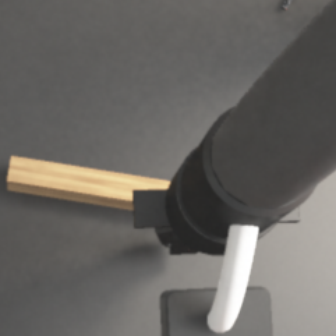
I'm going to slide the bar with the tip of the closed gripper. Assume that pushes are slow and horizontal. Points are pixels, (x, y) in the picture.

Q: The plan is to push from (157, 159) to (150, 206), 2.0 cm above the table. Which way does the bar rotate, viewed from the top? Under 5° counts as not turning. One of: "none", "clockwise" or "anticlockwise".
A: clockwise
